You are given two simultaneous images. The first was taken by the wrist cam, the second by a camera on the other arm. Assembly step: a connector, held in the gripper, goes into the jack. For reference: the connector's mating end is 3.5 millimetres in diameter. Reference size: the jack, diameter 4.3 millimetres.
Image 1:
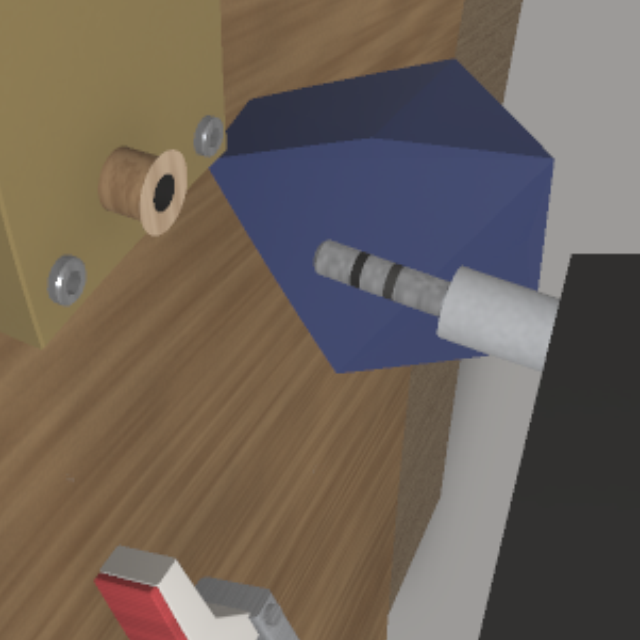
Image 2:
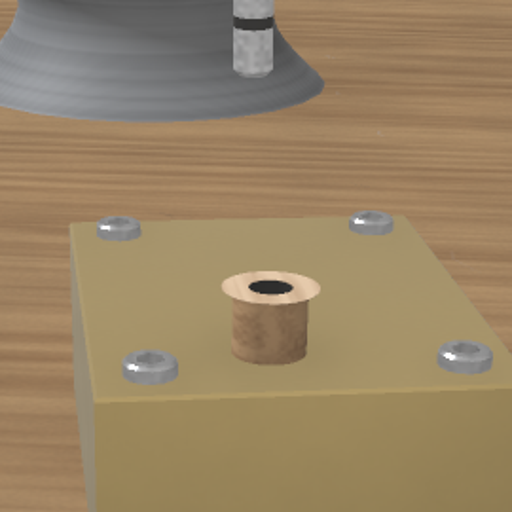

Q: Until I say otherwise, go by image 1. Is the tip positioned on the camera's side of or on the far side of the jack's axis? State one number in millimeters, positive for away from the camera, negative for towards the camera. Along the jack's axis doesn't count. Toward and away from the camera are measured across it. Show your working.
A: Image 1: tip at (318, 255), jack at (164, 192)
Image 2: tip at (253, 74), jack at (270, 287)
Let g be the gap along the axis, d the offset away from image 1's camera, and s the offset downward in image 1
s ≈ 1.6 mm
In image 1 it looks 16.3 mm out along the axis: 0.86 g + 0.51 d = 16.3
In image 2 it looks -2.2 mm across the axis (right is positive): 0.84 d - 0.54 s = -2.2
Solving: g = 19.9 mm, d = -1.6 mm
So: -1.6
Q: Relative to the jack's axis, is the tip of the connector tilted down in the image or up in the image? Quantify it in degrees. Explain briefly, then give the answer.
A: Tip at (318, 255)
20 mm back along its center line: (510, 321)
If it were straight, that would be at (513, 309)
The difference has a component of 12.6 px down in the image
At about 10.64 px/mm, that's 12.6 / 10.64 = 1.2 mm
Its back end leans asin(1.2 / 20) = 3° that way, so its tip points up in the image
So: up, 3 degrees
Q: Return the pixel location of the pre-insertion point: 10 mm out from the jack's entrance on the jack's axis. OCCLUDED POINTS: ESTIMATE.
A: (242, 216)
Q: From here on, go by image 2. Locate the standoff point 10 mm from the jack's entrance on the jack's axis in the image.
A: (274, 183)
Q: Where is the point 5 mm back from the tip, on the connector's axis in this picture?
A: (253, 16)
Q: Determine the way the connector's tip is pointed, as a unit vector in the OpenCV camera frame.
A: [0.00, 0.86, 0.51]
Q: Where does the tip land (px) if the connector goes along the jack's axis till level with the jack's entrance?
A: (247, 288)
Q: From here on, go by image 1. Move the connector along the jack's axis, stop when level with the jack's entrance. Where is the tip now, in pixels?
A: (153, 205)
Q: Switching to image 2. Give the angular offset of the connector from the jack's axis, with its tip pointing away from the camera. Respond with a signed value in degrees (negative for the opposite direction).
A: 3
